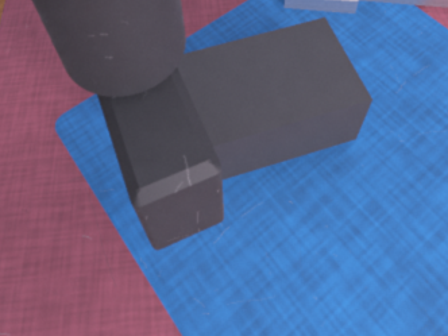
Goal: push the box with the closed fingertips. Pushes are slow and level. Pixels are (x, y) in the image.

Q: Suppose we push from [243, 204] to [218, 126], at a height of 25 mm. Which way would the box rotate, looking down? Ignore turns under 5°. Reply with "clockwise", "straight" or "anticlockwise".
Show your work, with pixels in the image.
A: In the image, it goes mostly up.
The center of mass is at [263, 99].
The push's line passes left of the center of mass.
Pushing up, left of the center of mass, turns it clockwise.
Answer: clockwise
